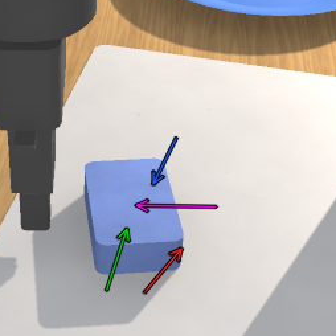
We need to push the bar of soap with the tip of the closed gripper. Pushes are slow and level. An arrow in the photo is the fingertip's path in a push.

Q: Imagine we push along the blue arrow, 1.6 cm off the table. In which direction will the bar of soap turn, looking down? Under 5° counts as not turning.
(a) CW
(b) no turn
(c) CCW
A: b
